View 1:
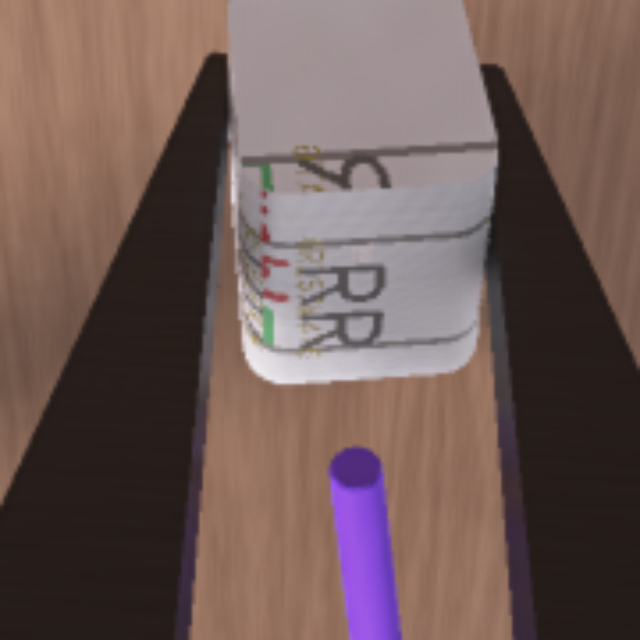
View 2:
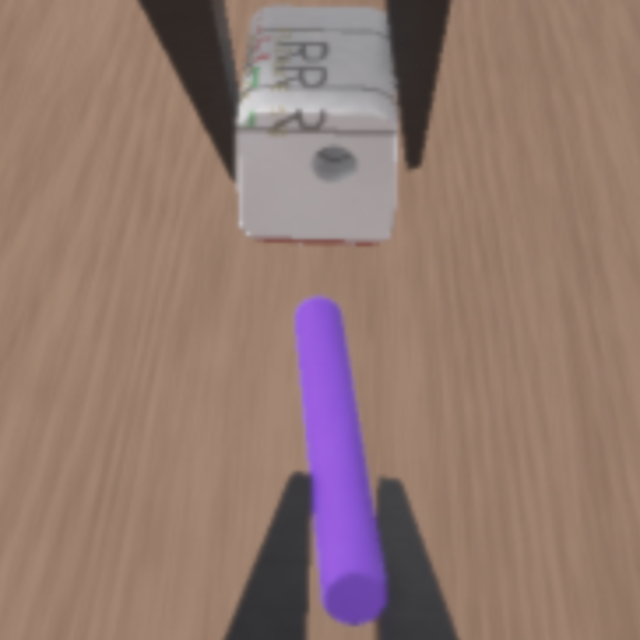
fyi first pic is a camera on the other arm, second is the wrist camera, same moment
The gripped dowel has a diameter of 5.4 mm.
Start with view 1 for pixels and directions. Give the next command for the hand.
Tilt the gripped dowel's back end 8° left and 14° away from the camera, pivoting on its tip. Move the gripped dowel 1.2 mm right. Then push it straight in.
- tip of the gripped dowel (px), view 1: [355, 467]
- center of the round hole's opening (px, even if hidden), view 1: [377, 289]
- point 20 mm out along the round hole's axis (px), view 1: [370, 413]
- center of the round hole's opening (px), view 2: [334, 165]
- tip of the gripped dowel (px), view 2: [318, 317]
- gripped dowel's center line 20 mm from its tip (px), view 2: [330, 410]
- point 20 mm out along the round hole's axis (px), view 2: [331, 266]
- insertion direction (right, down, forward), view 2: [0.10, -0.50, 0.86]
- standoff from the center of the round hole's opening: 29.2 mm
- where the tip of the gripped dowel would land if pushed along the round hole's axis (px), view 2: [324, 163]
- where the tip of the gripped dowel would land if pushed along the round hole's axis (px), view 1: [364, 291]

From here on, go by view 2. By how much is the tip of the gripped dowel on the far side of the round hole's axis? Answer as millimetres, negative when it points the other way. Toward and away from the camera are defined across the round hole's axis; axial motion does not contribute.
-0.1
